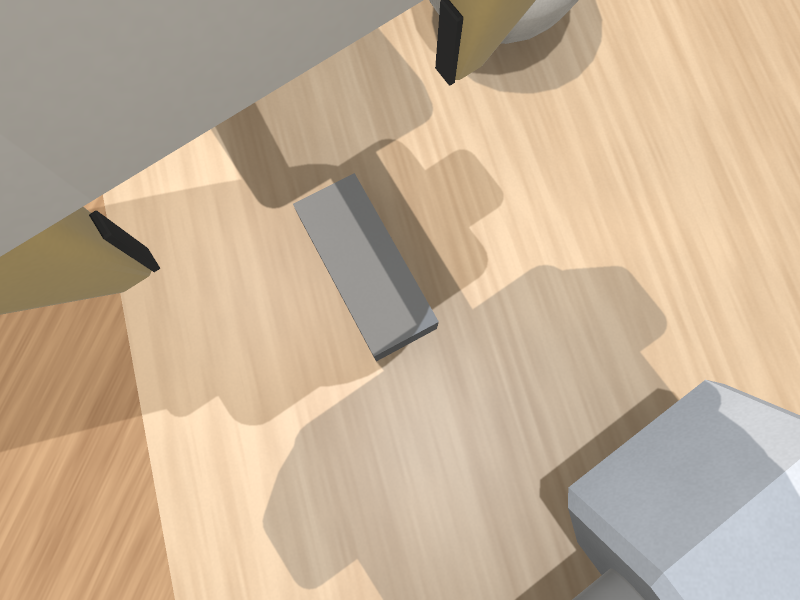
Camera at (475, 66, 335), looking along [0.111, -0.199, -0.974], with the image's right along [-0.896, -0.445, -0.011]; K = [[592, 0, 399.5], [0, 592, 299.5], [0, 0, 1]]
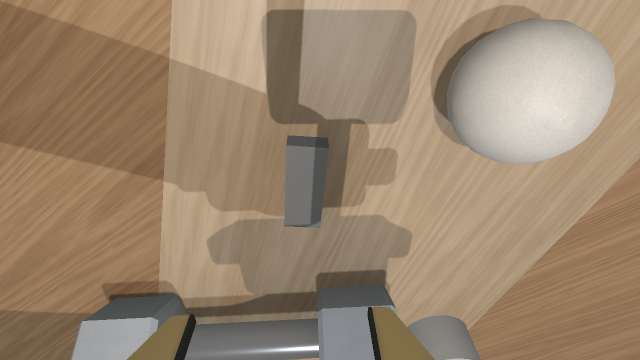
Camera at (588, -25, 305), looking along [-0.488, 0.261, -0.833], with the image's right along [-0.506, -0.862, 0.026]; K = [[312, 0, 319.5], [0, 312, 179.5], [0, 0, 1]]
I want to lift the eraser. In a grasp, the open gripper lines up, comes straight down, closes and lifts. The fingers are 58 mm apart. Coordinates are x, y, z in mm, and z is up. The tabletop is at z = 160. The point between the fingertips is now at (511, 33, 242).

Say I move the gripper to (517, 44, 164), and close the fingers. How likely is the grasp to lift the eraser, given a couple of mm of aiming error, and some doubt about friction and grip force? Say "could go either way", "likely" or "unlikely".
could go either way

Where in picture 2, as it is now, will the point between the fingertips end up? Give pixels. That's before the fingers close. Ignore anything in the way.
(269, 185)

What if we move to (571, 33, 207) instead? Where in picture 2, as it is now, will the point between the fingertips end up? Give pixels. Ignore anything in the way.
(188, 129)

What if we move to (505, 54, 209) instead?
(256, 269)

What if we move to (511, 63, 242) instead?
(212, 341)
